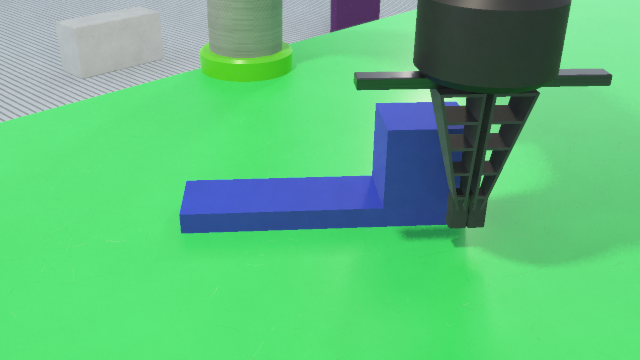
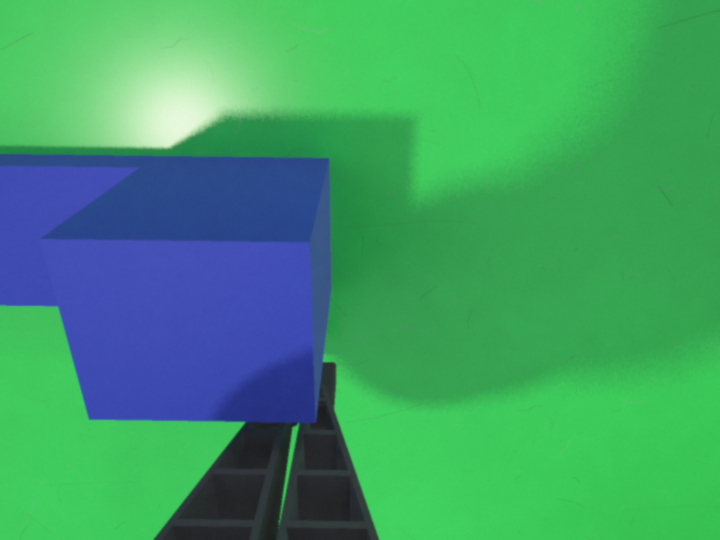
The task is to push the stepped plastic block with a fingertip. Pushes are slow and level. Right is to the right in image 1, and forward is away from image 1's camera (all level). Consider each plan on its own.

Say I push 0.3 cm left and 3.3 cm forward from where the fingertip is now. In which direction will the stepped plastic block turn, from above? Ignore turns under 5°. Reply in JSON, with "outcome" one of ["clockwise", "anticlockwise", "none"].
{"outcome": "anticlockwise"}

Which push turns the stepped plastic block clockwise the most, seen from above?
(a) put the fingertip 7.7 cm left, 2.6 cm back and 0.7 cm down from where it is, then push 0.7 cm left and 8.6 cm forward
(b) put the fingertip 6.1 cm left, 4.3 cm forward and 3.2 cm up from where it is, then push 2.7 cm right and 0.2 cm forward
(a)

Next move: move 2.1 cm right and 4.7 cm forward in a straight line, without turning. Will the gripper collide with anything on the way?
Yes

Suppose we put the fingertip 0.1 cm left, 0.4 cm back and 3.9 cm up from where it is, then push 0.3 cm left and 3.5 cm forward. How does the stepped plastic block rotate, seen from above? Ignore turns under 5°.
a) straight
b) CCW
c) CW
b

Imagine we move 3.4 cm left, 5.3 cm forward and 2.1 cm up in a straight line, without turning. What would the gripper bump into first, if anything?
The stepped plastic block

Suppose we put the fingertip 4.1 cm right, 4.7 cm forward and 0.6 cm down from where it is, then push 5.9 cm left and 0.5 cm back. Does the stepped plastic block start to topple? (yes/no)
no

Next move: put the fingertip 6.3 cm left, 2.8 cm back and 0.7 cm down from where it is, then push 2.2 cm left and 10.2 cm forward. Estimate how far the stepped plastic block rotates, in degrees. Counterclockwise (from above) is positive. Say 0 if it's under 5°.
-48

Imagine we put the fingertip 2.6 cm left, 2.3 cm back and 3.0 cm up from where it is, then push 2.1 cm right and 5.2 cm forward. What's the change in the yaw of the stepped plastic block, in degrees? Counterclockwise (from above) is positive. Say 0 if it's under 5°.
10

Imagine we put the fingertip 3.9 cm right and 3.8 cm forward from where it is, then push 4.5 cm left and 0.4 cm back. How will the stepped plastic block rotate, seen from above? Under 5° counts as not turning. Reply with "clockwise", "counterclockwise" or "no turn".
no turn

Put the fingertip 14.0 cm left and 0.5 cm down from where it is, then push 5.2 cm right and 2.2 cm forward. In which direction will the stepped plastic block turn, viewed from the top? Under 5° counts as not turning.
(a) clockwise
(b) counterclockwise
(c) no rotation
a

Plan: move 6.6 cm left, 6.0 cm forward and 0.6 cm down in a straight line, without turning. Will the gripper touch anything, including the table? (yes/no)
yes

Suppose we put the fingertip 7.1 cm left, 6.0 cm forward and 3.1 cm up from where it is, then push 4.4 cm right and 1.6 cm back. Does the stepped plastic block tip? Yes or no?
No

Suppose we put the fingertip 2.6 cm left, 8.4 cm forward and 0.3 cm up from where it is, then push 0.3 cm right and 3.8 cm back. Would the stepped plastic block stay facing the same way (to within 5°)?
No.

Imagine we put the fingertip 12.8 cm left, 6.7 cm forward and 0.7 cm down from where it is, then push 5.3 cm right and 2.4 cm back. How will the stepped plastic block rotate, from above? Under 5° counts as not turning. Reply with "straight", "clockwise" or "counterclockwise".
counterclockwise
